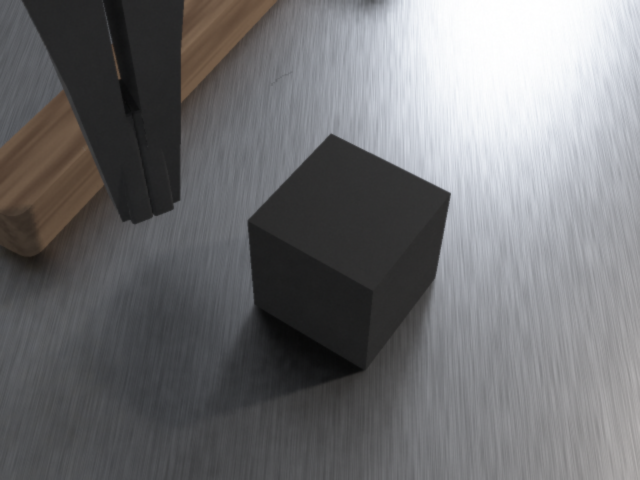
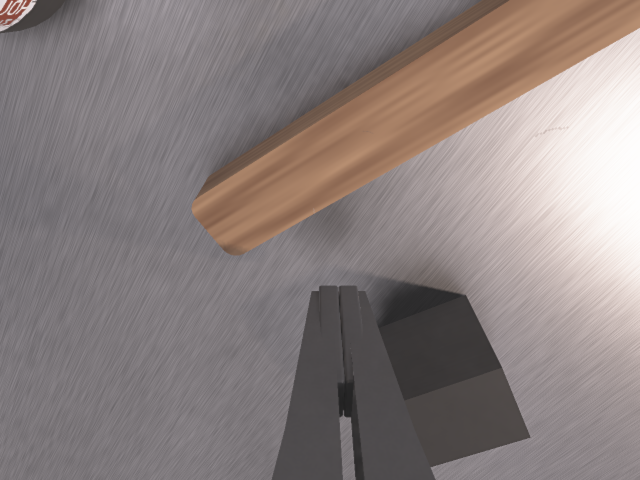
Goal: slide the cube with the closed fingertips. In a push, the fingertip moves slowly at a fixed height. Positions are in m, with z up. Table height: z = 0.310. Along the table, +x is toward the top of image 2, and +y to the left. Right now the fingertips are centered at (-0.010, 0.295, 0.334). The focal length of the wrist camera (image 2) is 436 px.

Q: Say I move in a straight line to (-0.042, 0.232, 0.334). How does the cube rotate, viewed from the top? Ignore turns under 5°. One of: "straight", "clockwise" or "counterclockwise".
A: clockwise
